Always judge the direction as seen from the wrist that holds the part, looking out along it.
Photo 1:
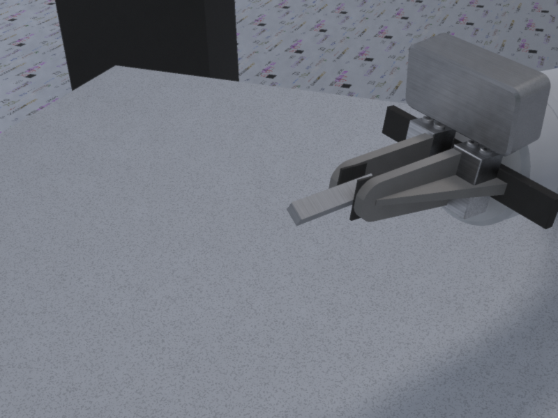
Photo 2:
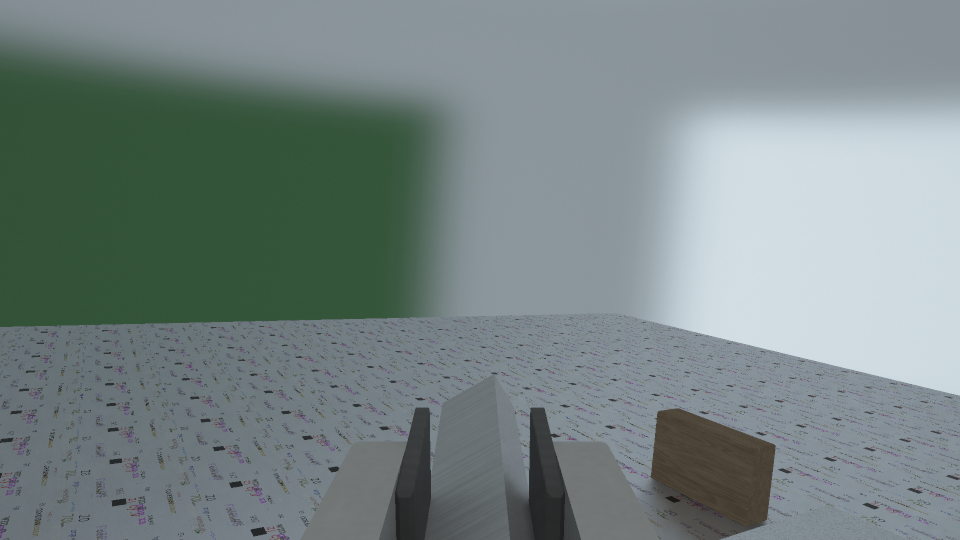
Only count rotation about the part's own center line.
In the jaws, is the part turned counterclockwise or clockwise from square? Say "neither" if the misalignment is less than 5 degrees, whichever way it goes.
counterclockwise
